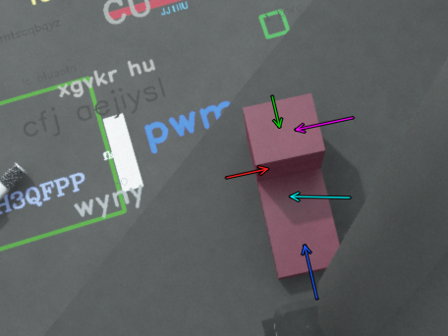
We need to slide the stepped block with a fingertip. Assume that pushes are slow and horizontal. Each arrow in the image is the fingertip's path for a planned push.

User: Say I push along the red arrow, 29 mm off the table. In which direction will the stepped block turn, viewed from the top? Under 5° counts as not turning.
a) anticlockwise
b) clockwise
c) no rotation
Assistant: c
